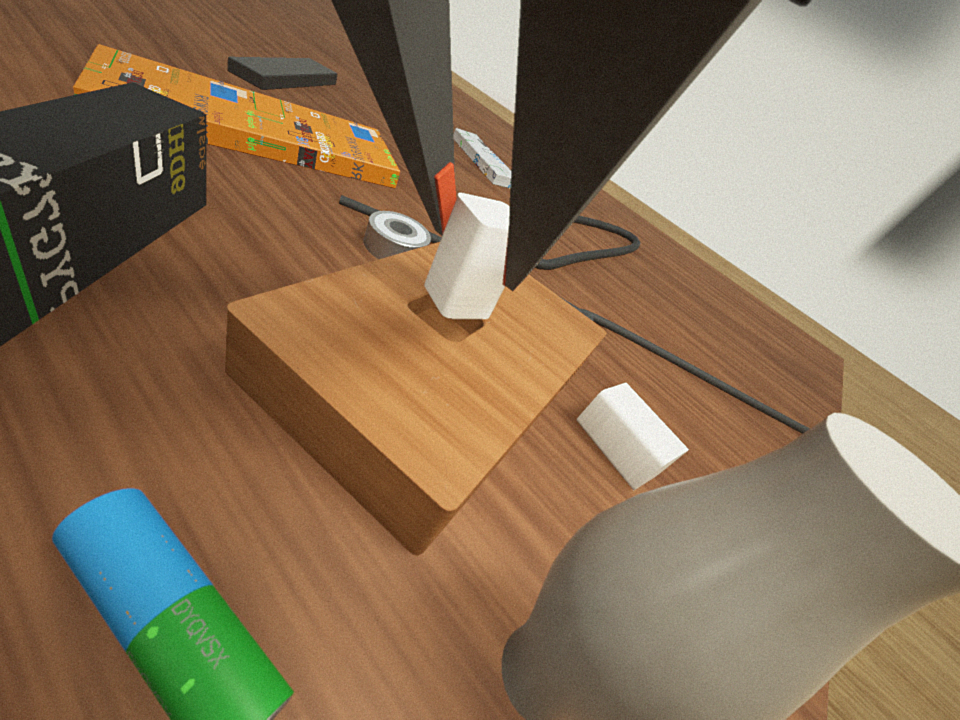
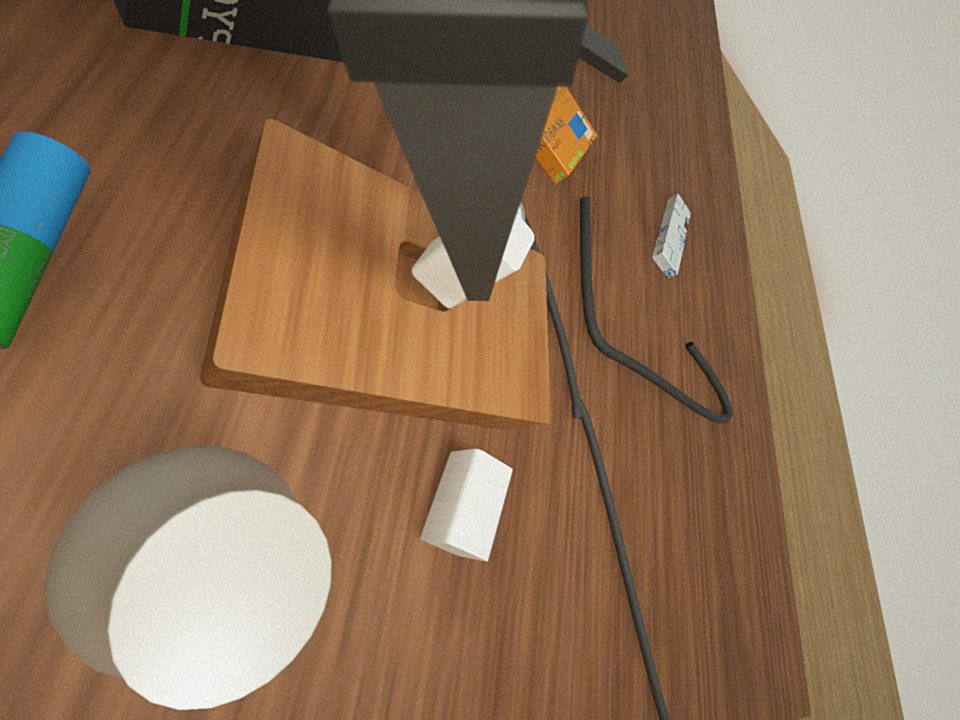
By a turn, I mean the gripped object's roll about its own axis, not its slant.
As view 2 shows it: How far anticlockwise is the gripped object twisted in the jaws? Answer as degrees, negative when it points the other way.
-28
